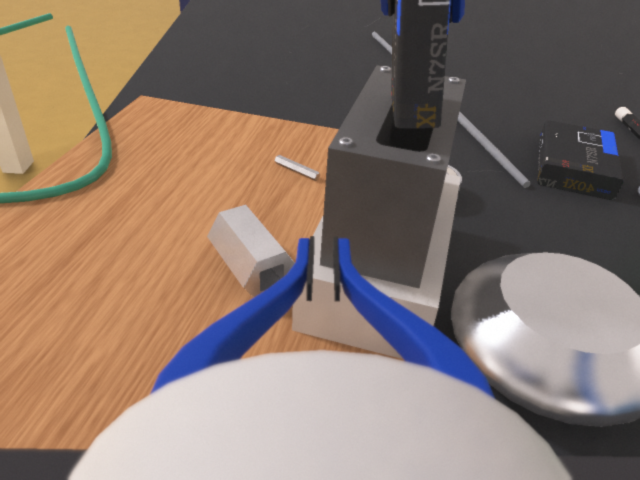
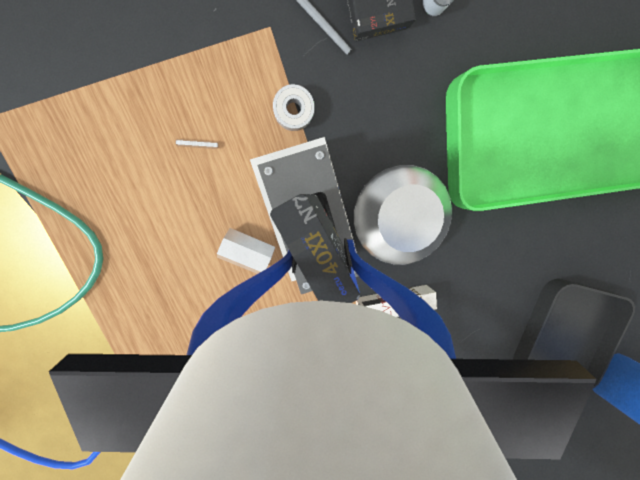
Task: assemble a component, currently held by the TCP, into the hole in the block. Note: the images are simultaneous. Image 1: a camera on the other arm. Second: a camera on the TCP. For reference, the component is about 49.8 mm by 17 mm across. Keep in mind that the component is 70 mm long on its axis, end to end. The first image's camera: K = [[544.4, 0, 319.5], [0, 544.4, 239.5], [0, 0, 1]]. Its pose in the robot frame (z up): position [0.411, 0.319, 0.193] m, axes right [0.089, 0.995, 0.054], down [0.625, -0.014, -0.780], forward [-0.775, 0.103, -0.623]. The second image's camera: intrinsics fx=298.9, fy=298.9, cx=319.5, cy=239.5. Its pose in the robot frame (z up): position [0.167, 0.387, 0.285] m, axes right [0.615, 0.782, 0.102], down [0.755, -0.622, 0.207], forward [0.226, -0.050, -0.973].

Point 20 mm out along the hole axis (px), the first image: [418, 71]
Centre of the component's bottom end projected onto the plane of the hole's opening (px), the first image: [411, 118]
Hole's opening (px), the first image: [410, 119]
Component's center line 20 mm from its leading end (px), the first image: [416, 57]
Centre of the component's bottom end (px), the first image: [413, 107]
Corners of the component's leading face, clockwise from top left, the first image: [390, 91], [428, 90], [441, 128], [395, 128]
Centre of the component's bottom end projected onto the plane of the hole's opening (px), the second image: [321, 232]
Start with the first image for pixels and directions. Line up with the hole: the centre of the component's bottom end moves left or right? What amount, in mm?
0.4 mm left
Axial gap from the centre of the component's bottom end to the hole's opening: 4.7 mm
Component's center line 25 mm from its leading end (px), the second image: [320, 239]
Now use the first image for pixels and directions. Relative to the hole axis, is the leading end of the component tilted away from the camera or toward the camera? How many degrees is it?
6° toward
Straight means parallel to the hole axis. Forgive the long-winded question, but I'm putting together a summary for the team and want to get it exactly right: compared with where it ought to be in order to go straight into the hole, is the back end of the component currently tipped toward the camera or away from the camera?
Away
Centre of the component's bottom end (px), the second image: [322, 233]
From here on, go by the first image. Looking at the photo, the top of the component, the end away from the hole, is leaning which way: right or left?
left
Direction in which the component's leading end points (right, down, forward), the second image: [0.05, -0.15, 0.99]
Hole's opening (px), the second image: [321, 233]
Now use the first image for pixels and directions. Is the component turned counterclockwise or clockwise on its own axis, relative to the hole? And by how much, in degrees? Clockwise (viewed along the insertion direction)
12° counterclockwise
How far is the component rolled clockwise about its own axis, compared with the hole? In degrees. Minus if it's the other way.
-12
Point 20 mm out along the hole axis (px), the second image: [325, 240]
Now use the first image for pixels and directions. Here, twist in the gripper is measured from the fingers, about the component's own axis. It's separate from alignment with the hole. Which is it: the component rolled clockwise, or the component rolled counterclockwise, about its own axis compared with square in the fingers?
Counterclockwise
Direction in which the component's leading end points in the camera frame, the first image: [0.04, 0.86, 0.51]
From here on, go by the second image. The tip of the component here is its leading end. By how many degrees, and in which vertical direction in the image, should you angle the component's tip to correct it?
4° up
